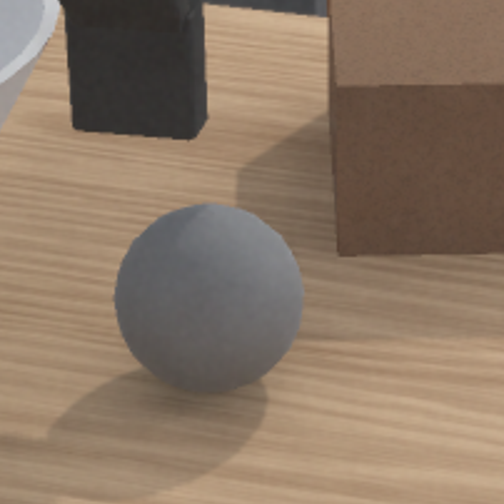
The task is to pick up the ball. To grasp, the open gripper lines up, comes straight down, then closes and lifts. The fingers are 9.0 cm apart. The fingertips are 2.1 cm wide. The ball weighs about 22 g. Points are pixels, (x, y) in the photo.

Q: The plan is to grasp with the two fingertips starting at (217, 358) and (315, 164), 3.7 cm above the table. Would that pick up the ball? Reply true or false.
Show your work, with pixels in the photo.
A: Way in: clear.
The fingers overlap it by 0.4 cm from their tips.
They meet a corner or a slope.
That's too steep for friction to hold.
Answer: false
